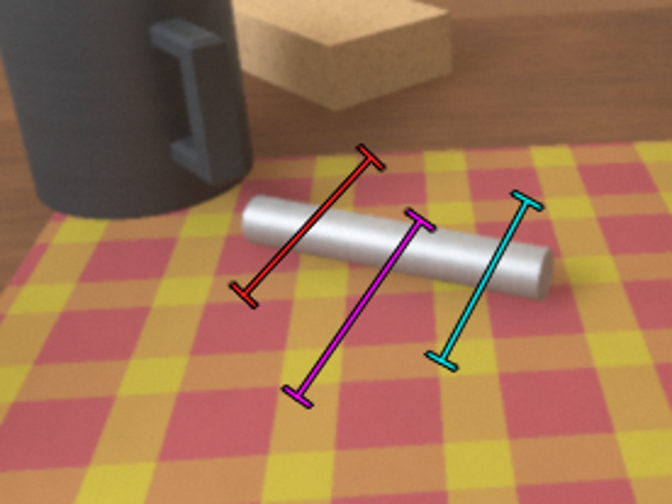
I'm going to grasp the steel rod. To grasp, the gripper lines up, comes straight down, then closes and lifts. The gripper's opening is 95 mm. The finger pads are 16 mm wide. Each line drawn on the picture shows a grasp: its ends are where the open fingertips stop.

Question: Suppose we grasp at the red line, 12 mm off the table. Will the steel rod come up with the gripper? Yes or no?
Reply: No
